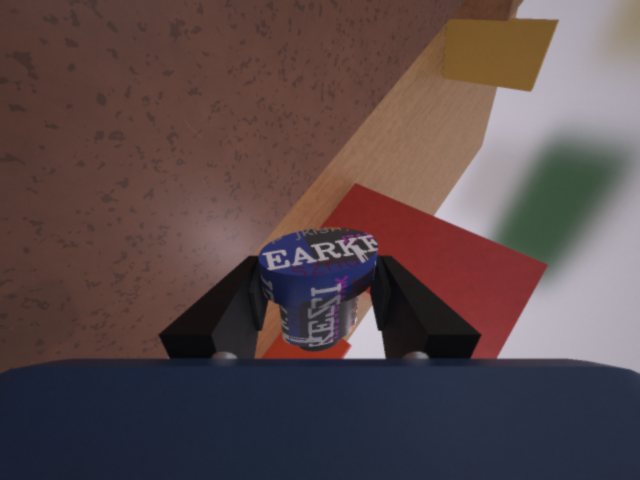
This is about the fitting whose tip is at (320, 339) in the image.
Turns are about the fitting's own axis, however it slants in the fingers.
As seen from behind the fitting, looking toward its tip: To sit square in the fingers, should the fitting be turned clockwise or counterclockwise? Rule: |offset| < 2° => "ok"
clockwise
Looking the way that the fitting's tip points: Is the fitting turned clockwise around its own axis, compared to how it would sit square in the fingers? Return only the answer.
no
